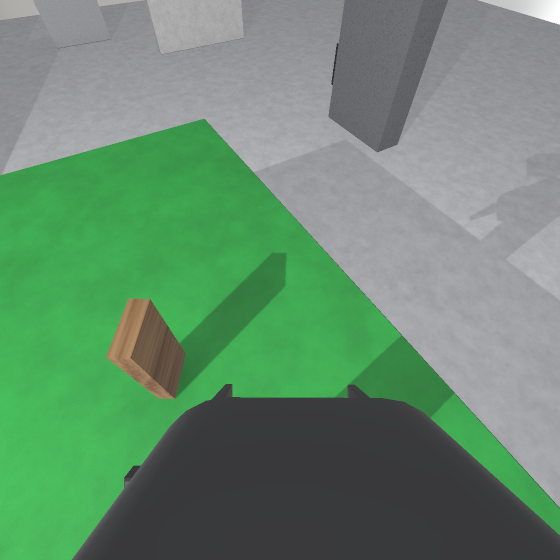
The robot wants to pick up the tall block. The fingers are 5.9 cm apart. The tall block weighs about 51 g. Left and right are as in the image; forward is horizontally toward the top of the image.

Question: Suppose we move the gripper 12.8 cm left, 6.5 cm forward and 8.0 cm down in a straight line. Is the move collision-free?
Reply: No.
